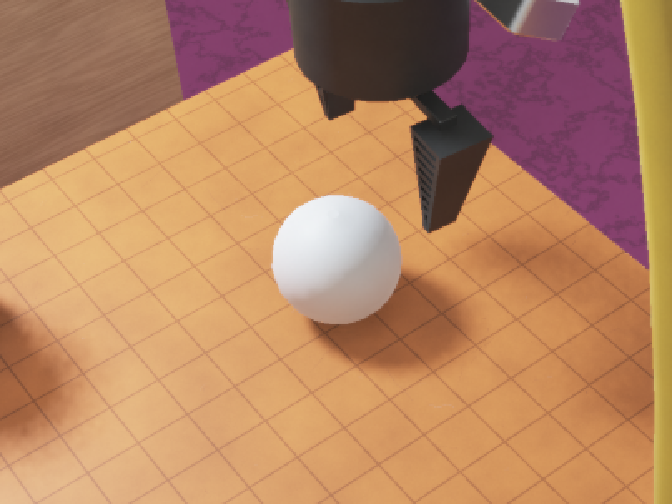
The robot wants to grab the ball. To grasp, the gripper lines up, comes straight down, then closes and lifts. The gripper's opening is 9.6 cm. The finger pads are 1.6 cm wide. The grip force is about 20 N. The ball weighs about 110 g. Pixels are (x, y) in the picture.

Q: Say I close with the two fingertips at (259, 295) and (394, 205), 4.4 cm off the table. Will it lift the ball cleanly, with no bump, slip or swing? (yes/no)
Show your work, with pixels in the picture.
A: Way in: clear.
The fingers overlap it by 2.6 cm from their tips.
Width at the pads: 6.7 cm
Once gripped, the pads press on it about 10° from head-on.
Weight: about 110 g
Center of mass: (337, 259), 0.3 cm horizontally from the middle of where it's gripped
The pads can hold that.
Answer: yes
